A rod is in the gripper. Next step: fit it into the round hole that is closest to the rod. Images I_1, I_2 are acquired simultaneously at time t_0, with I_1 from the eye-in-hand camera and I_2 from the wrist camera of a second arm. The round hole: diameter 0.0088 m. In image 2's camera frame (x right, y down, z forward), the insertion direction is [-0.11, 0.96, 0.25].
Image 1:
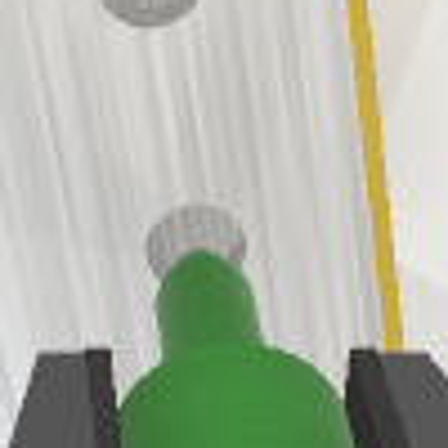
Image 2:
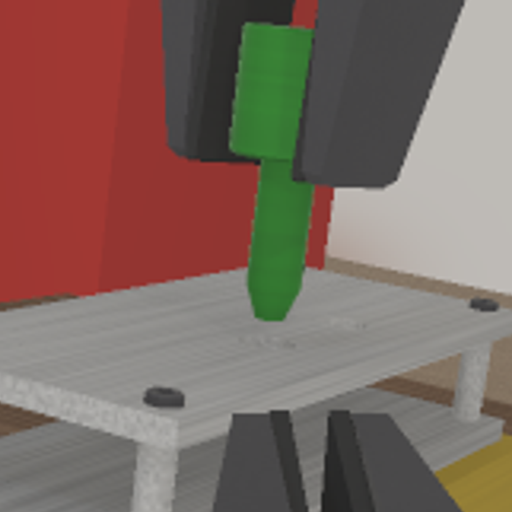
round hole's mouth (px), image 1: (195, 249)
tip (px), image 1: (199, 271)
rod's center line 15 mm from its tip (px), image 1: (216, 370)
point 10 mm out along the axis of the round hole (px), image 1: (207, 310)
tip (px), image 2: (269, 318)
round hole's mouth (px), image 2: (266, 342)
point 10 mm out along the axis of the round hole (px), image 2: (275, 277)
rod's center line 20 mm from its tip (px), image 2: (286, 185)
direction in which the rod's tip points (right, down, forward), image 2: [-0.10, 0.96, 0.25]
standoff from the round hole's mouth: 3.7 mm
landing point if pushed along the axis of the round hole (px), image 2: (266, 342)
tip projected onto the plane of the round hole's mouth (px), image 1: (195, 249)

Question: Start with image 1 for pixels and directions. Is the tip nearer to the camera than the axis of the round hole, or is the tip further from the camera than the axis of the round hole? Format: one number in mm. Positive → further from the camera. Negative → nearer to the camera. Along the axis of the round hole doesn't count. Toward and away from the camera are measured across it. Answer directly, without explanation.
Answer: 0.0

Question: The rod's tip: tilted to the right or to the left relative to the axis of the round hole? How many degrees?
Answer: 0 degrees
